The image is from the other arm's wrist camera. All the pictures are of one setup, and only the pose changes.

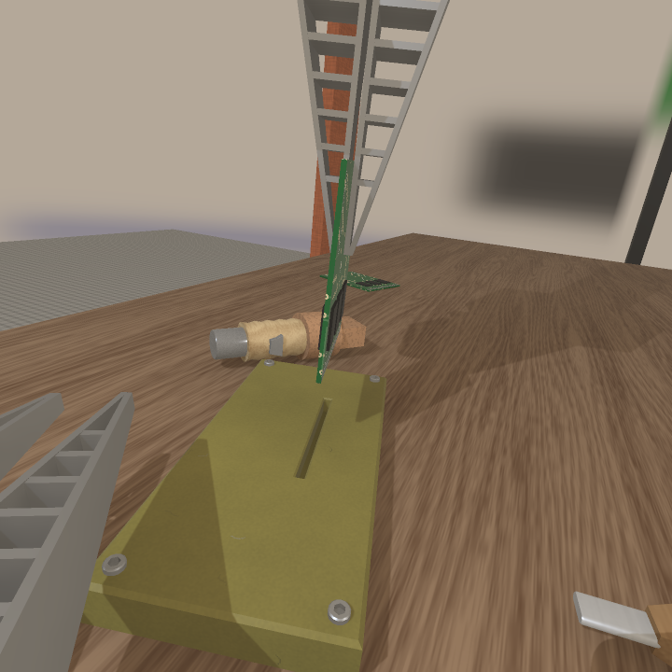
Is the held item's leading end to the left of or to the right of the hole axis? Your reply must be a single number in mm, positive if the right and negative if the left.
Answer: 2
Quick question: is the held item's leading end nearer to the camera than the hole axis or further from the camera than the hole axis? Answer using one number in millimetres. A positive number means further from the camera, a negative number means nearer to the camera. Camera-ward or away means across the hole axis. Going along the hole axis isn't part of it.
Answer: 16
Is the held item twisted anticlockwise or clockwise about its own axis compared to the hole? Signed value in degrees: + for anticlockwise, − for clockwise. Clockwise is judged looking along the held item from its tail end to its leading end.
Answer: 1
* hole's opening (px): (316, 431)
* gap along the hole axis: 24 mm

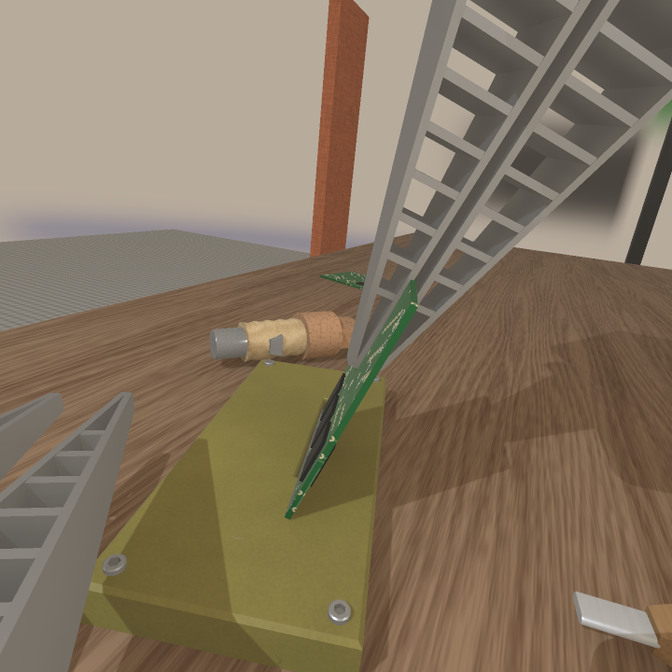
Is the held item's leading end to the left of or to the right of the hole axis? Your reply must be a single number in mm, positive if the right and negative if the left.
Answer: -2
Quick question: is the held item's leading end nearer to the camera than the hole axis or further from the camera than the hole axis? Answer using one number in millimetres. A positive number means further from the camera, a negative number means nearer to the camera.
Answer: -18
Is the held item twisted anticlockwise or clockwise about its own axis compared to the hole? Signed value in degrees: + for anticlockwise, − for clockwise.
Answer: 0
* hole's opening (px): (316, 431)
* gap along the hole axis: 2 mm

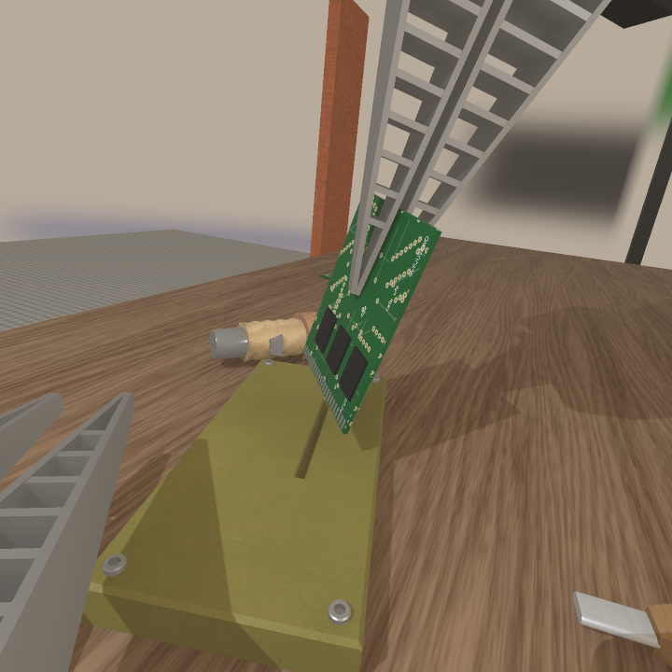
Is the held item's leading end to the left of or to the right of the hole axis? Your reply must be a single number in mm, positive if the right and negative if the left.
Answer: 1
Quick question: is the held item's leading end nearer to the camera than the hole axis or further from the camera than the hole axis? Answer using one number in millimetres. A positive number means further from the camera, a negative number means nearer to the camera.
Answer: 6
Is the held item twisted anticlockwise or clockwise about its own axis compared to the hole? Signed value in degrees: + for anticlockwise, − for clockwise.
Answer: 29
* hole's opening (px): (316, 431)
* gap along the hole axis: 14 mm
